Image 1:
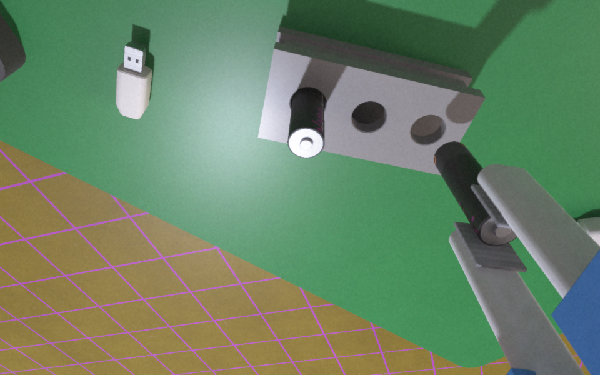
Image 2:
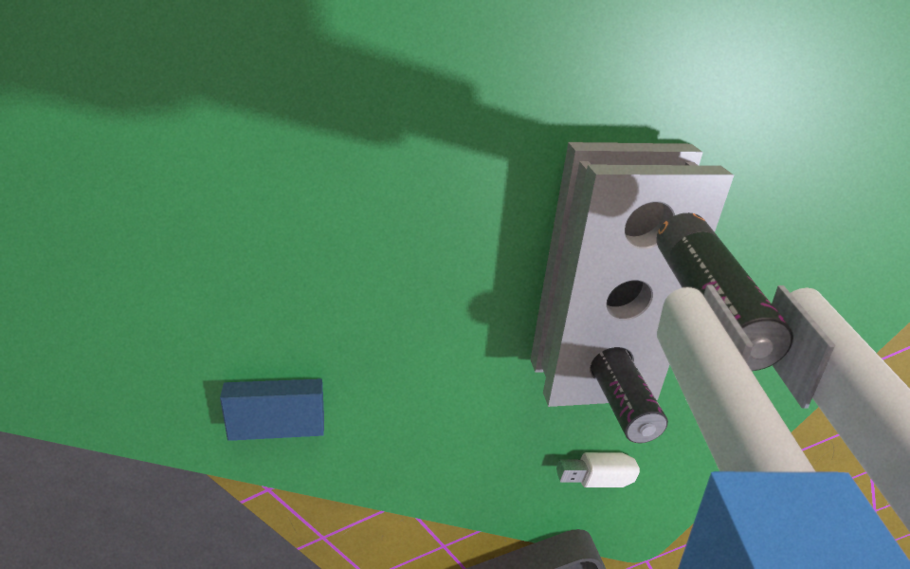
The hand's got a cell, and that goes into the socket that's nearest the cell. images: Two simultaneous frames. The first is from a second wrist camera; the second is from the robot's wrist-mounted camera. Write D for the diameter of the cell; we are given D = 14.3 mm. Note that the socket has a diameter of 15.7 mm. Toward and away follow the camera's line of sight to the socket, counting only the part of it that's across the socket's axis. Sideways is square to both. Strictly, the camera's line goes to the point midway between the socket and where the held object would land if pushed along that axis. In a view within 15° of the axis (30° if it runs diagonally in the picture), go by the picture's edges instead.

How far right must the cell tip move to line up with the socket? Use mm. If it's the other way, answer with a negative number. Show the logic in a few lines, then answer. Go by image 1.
Leading end at [450, 156], socket at [428, 130]
Gap along the axis ≈ 17.8 mm
Pushed straight in, it lands at [440, 133]
Its miss has a component of 10.7 px right
Scale that way ≈ 2.32 px/mm
Offset = 10.7 / 2.32 = 4.6 mm
=> -4.6
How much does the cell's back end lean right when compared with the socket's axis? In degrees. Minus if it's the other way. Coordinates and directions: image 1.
6
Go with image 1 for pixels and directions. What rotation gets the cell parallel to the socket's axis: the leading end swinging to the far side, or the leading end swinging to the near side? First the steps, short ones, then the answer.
If it were straight, the cell would be seen about 40° from end-on
It's seen about 34° from end-on
Its back end leans 40 - 34 = 6° to the near side, so its leading end points to the far side
=> Near side
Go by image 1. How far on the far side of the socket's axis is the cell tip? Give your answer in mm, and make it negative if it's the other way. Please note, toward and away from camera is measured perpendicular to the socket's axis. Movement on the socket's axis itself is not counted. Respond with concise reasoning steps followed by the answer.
Image 1: leading end at [450, 156], socket at [428, 130]
Image 2: leading end at [681, 235], socket at [649, 225]
Let g be the gap along the axis, d the offset away from image 1's camera, and s the offset to the right in image 1
s ≈ 4.6 mm
In image 1 it looks 13.7 mm out along the axis: 0.58 g + 0.82 d - 0.02 s = 13.7
In image 2 it looks 4.7 mm across the axis (right is positive): 0.99 d + 0.1 s = 4.7
Solving: g = 17.7 mm, d = 4.3 mm
=> 4.3
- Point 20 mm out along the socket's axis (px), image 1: [437, 156]
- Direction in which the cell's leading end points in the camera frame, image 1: [0.00, -0.54, 0.84]
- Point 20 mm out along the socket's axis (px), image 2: [679, 258]
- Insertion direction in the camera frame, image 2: [-0.15, -0.55, 0.83]
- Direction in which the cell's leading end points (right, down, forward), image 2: [0.00, -0.54, 0.84]
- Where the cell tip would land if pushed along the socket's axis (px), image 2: [655, 207]
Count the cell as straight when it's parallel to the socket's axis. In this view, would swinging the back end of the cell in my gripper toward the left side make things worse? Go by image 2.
Yes
